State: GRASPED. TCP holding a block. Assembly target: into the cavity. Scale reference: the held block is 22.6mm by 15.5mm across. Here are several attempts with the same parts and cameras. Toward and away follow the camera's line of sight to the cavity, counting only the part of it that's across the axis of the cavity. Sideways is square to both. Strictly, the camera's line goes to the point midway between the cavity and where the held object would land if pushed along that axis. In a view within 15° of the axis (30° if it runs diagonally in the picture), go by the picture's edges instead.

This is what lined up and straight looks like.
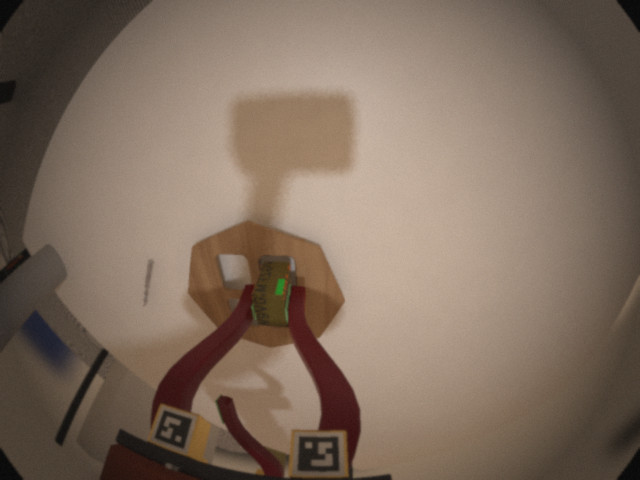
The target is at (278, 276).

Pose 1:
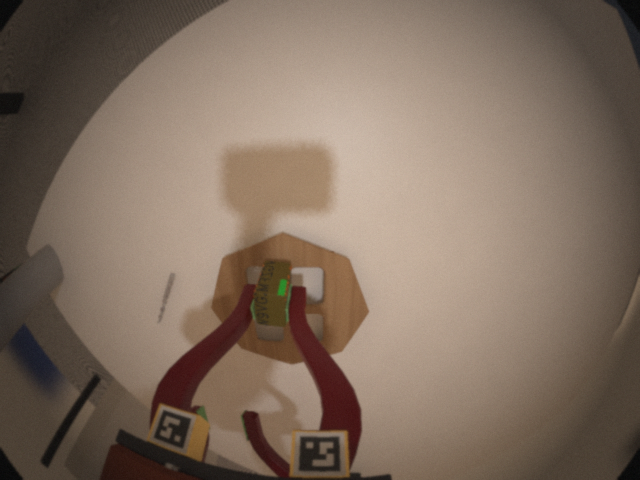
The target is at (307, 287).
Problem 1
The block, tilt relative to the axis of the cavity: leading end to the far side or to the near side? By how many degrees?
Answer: 9 deg to the near side
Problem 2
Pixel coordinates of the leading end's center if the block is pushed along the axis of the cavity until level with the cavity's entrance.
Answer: (279, 274)
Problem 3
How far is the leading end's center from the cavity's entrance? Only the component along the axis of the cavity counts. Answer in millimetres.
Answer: 4 mm

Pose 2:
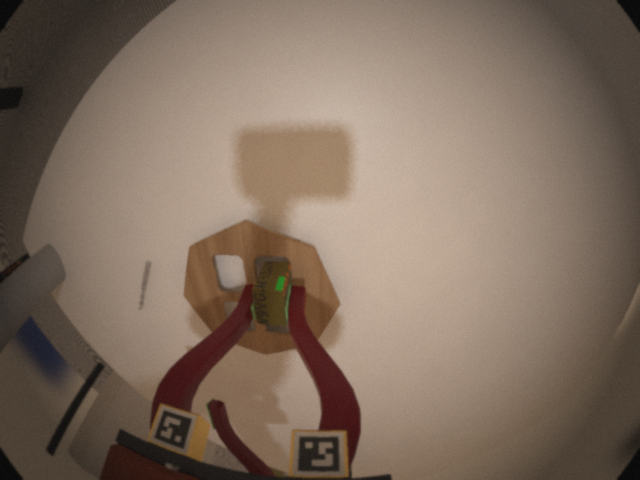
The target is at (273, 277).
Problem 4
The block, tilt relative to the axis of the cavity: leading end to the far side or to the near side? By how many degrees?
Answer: 0 deg
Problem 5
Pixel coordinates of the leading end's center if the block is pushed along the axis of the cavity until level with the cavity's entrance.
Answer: (278, 277)
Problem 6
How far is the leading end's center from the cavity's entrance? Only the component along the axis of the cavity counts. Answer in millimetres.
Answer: 1 mm

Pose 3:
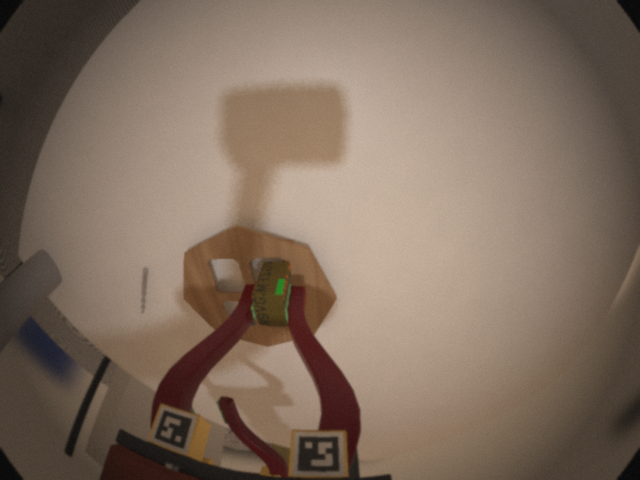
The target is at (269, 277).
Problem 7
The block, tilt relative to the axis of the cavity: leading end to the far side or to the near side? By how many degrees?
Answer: 1 deg to the far side
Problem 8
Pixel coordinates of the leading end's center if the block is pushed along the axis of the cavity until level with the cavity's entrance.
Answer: (278, 274)
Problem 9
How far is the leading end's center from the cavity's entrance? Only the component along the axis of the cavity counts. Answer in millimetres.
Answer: 2 mm

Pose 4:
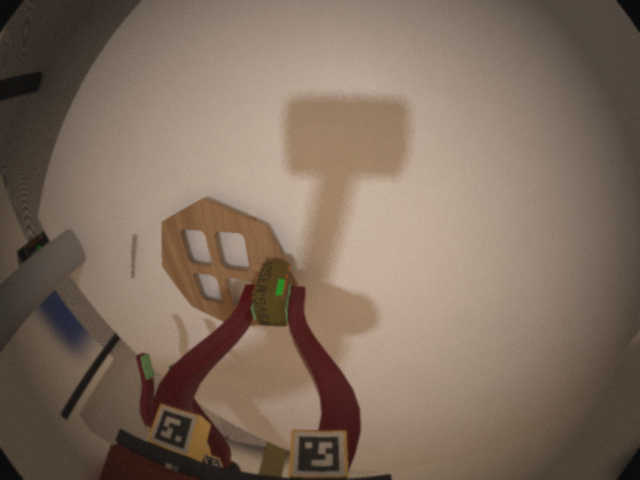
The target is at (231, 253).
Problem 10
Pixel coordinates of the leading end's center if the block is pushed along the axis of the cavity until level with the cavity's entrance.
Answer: (280, 272)
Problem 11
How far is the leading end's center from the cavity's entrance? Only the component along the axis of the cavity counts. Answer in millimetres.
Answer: 5 mm

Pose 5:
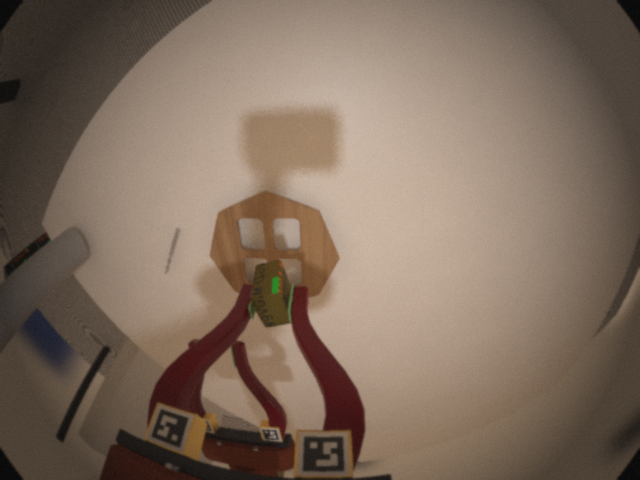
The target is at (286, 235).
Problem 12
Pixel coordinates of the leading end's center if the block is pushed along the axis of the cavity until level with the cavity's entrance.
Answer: (284, 238)
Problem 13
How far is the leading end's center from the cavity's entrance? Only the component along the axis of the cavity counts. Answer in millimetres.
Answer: 46 mm
